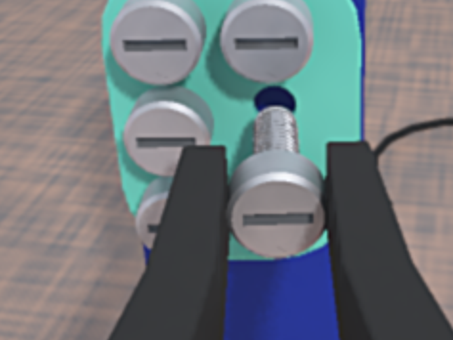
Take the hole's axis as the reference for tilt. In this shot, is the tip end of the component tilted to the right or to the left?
It's tilted to the left.
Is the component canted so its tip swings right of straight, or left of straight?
Left
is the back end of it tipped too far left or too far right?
right
